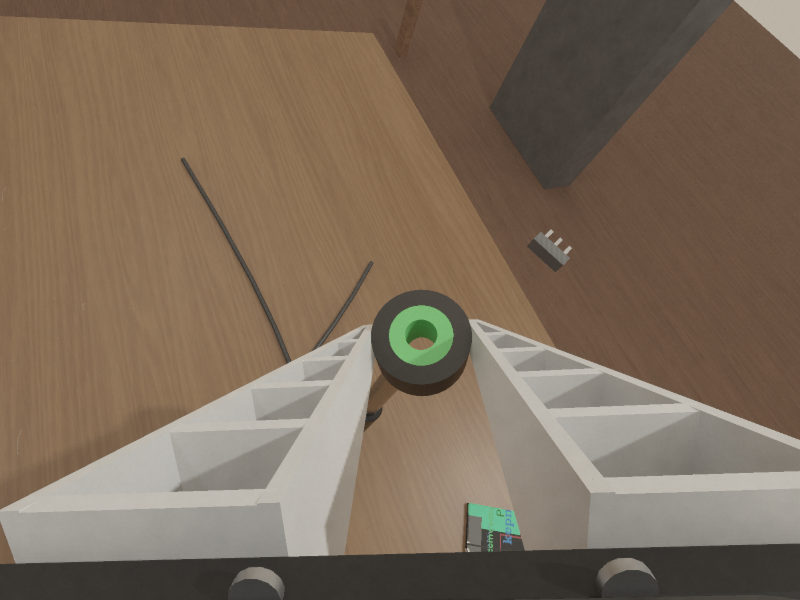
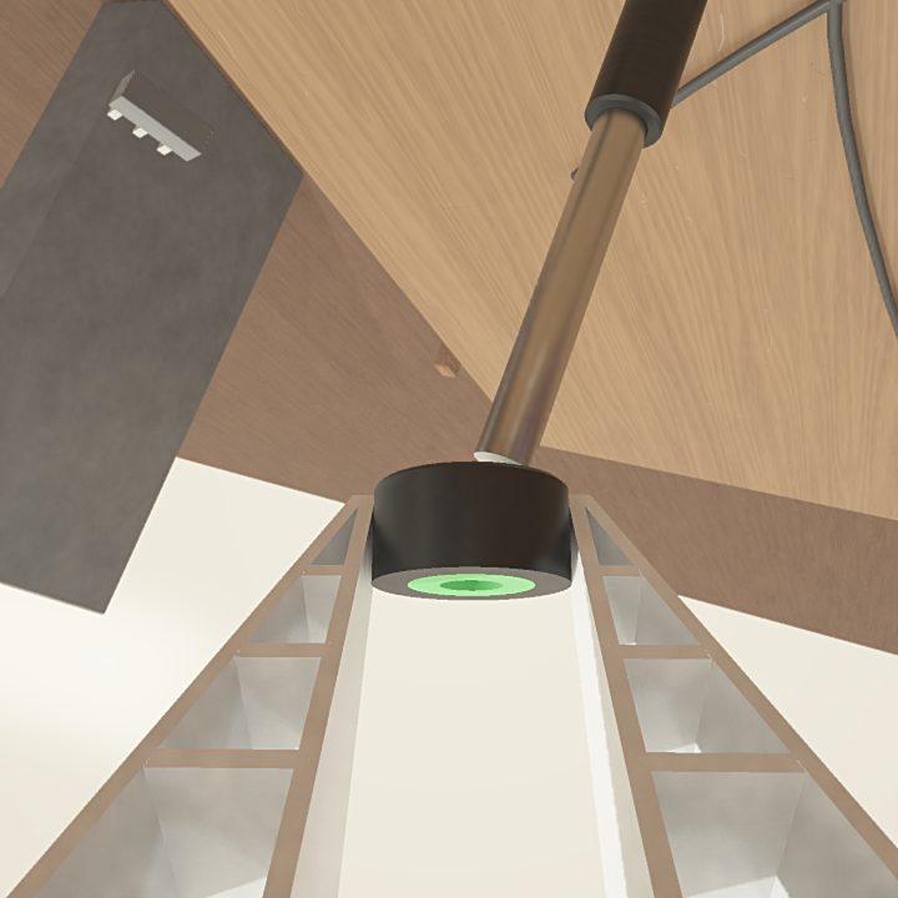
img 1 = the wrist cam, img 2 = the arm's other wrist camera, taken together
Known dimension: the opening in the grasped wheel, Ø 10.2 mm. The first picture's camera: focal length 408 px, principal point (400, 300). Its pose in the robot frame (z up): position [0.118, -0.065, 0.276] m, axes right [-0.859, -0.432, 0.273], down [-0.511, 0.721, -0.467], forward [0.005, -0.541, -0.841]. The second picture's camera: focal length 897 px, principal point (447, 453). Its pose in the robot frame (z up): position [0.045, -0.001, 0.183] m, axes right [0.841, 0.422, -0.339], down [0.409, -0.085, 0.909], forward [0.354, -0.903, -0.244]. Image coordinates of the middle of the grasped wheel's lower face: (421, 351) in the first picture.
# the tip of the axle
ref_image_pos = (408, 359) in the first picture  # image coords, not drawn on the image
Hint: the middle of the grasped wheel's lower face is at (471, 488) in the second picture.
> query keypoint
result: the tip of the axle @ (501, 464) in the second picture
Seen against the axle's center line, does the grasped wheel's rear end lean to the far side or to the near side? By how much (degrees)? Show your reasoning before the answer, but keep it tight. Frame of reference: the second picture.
If it were straight, the grasped wheel would be seen about 77° from end-on
It's seen about 74° from end-on
Its rear end leans 77 - 74 = 3° to the near side, so its leading end points to the far side
Answer: 3° to the near side

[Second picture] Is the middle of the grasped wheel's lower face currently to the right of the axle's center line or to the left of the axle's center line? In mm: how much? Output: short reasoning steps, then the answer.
Leading end at (471, 488), axle at (501, 464)
Gap along the axis ≈ 5.2 mm
Pushed straight on, it lands at (481, 459)
Its miss has a component of 20.4 px left
Scale that way ≈ 6.1 px/mm
Offset = 20.4 / 6.1 = 3.3 mm
Answer: 3.3 mm left

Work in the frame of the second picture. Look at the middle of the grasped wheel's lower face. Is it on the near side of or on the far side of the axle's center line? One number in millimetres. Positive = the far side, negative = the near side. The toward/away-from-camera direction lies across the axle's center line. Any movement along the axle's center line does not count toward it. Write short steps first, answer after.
The second picture: leading end at (471, 488), axle at (501, 464)
The first picture: leading end at (421, 351), axle at (408, 359)
Let g be the gap along the axis, d the offset away from the second picture's camera, and s the offset to the right in the second picture
s ≈ -3.3 mm
In the second picture it looks 5.4 mm out along the axis: 0.97 g + 0.25 d = 5.4
In the first picture it looks 5.3 mm out along the axis: 0.45 g + 0.73 d - 0.52 s = 5.3
Solving: g = 5.1 mm, d = 1.8 mm
Answer: 1.8

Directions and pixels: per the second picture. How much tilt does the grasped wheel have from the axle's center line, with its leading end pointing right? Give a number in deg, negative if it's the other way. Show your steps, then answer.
Leading end at (471, 488)
10 mm back along its center line: (471, 548)
If it were straight, that would be at (450, 545)
The difference has a component of 20.6 px right
At about 6.24 px/mm, that's 20.6 / 6.24 = 3.3 mm
Its rear end leans asin(3.3 / 10) = 19° that way, so its leading end points left
Answer: -19
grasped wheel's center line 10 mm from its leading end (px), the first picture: (421, 341)
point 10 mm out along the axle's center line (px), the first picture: (416, 349)
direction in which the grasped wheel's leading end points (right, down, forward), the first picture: [0.06, 0.44, 0.90]
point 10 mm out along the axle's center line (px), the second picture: (481, 521)
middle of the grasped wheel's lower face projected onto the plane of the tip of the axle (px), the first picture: (417, 356)
